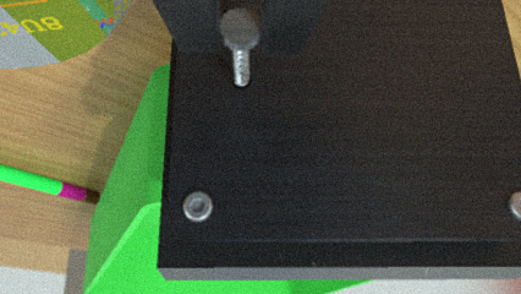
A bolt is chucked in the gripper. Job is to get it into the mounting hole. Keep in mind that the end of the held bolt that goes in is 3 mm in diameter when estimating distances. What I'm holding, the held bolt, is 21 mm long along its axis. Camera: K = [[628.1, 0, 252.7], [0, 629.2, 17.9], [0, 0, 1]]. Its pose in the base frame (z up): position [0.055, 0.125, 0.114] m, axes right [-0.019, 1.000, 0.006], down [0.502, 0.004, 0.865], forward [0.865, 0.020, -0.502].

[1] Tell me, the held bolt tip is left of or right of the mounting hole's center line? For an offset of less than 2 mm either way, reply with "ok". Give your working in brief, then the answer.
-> Leading end at (241, 79), mounting hole at (241, 79)
Gap along the axis ≈ 4.3 mm
Pushed straight in, it lands at (241, 88)
Its miss has a component of 0.2 px left
Scale that way ≈ 4.98 px/mm
Offset = 0.2 / 4.98 = 0.0 mm
Answer: ok
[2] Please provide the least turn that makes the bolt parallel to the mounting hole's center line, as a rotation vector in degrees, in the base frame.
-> [0, 1, 0]
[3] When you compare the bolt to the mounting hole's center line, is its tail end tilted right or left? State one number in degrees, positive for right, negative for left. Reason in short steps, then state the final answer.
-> Leading end at (241, 79)
20 mm back along its center line: (240, 27)
If it were straight, that would be at (241, 28)
The difference has a component of 0.9 px left
At about 6.0 px/mm, that's 0.9 / 6.0 = 0.2 mm
Its tail end leans asin(0.2 / 20) = 1° that way, so its leading end points right
Answer: -1
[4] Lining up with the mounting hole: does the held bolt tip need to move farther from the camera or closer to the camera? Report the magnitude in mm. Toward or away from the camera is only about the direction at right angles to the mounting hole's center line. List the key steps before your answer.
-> Leading end at (241, 79), mounting hole at (241, 79)
Gap along the axis ≈ 4.3 mm
Pushed straight in, it lands at (241, 88)
Its miss has a component of 8.3 px closer to the camera
Scale that way ≈ 4.57 px/mm
Offset = 8.3 / 4.57 = 1.8 mm
Answer: 1.8 mm farther
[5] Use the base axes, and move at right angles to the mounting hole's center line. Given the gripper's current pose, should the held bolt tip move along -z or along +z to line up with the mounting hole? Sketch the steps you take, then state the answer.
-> Move right ≈ 0.0 mm, along [0.00, 1.00, 0.00]
Move farther from the camera ≈ 1.8 mm, along [0.00, 0.00, -1.00]
z: 0.0 × 0.0 + 1.8 × -1.0 = -1.8 mm
Answer: -z
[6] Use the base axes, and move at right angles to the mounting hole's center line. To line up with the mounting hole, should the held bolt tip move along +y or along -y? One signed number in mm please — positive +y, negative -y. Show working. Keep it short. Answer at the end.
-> Move right ≈ 0.0 mm, along [0.00, 1.00, 0.00]
Move farther from the camera ≈ 1.8 mm, along [0.00, 0.00, -1.00]
y: 0.0 × 1.0 + 1.8 × 0.0 = 0.0 mm
Answer: 0.0
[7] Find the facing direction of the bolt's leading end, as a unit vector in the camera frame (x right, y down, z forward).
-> [-0.01, 0.51, 0.86]
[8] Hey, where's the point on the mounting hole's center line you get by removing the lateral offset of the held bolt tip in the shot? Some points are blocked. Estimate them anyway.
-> (241, 70)
